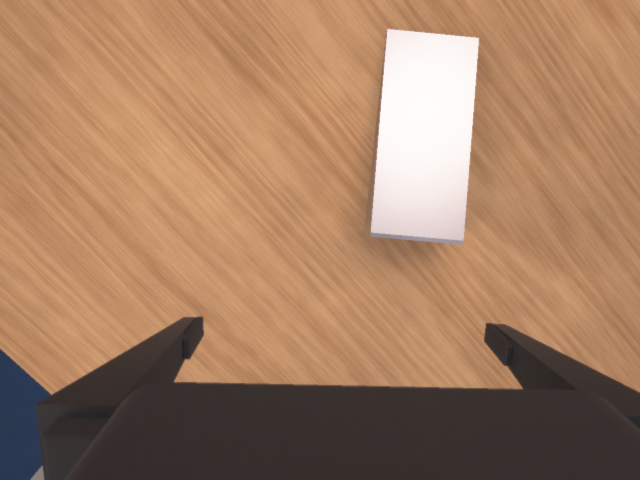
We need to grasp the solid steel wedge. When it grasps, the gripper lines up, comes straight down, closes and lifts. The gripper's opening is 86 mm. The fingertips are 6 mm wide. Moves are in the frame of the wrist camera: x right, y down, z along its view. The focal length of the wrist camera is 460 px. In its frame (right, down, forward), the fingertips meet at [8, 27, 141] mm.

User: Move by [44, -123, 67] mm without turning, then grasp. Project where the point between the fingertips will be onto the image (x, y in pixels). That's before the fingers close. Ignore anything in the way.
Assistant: [434, 27]

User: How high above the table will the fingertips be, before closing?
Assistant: 18 mm

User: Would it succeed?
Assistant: No.

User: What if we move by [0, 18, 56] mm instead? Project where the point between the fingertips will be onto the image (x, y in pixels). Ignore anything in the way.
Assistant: [337, 346]

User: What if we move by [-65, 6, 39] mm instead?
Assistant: [173, 324]
